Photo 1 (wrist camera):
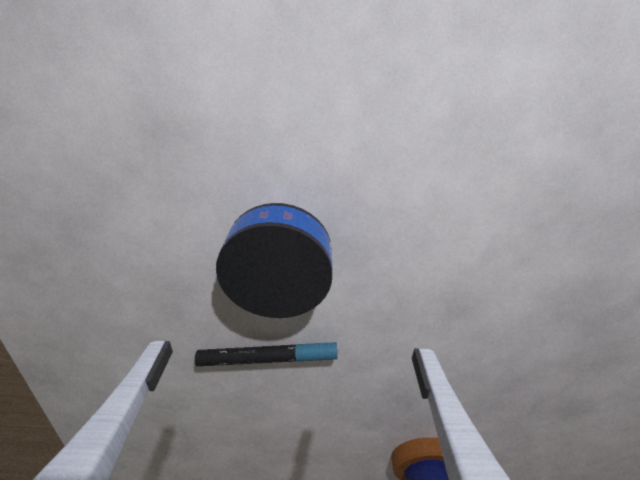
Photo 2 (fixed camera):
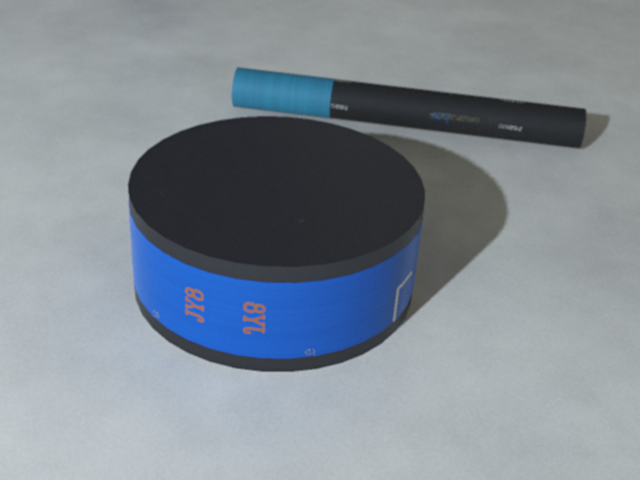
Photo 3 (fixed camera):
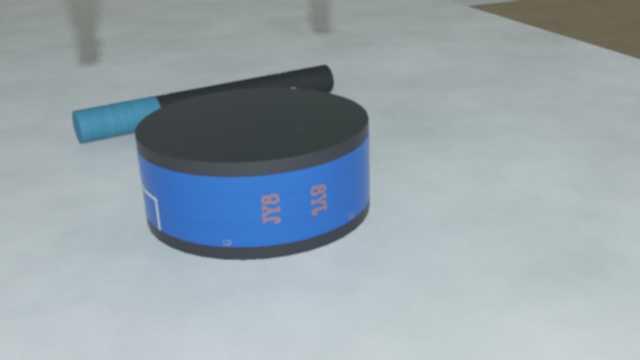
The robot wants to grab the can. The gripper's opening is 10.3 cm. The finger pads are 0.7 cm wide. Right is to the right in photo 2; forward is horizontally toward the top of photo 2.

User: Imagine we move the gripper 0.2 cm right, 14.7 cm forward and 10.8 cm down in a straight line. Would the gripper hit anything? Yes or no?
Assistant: No
